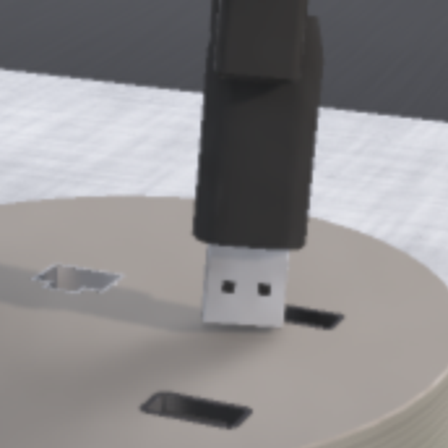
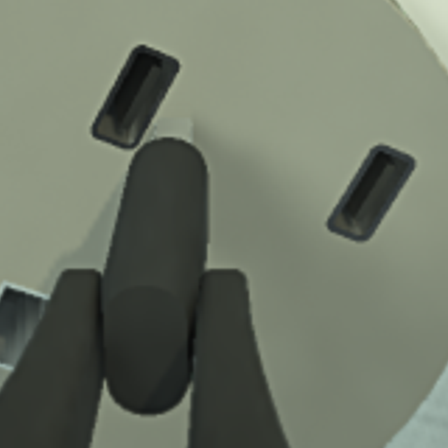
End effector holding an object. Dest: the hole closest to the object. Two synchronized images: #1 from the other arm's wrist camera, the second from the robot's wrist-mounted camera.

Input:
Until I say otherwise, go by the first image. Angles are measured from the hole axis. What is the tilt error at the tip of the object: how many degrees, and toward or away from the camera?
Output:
11° toward the camera

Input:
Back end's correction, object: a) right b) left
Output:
b

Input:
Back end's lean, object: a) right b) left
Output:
a

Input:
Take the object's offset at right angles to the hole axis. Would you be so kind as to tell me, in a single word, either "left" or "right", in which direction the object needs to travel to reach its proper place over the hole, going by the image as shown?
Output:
right

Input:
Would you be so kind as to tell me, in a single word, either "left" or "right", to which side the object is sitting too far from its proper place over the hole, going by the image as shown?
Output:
left

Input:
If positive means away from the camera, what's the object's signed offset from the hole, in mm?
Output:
-5.7 mm

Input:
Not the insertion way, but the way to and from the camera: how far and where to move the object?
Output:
5.7 mm farther from the camera
